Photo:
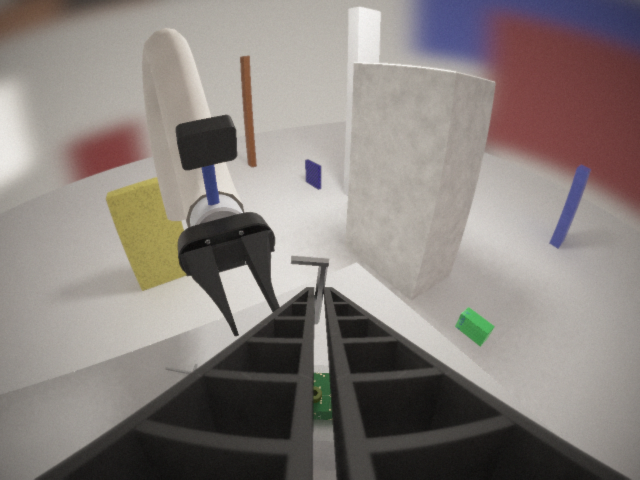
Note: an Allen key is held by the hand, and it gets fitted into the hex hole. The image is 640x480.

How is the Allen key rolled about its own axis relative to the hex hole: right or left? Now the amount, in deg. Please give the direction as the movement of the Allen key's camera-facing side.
Unclear from this view: somewhere between 10.0 degrees left and 33.0 degrees right. I'd look again from closer, or from another side.
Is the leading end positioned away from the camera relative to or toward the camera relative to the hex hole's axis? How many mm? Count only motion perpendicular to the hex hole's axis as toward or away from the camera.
8.9 mm away
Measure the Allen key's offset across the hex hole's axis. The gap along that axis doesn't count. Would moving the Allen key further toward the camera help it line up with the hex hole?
Yes
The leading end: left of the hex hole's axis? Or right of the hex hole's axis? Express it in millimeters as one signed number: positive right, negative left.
0.8
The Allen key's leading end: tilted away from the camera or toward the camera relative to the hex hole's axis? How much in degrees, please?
0.6 degrees away
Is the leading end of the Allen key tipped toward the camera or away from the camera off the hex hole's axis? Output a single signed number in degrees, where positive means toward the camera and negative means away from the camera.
-0.6
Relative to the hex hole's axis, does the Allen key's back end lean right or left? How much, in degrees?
5.3 degrees right
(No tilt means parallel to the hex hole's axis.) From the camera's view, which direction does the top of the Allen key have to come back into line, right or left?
Left
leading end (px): [315, 321]
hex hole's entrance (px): [314, 392]
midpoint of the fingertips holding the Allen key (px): [319, 292]
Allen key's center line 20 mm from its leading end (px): [319, 293]
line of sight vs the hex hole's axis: 26.2 degrees
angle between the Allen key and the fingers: 61.3 degrees
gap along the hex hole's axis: 60.5 mm
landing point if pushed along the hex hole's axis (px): [315, 380]
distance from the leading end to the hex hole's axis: 9.0 mm
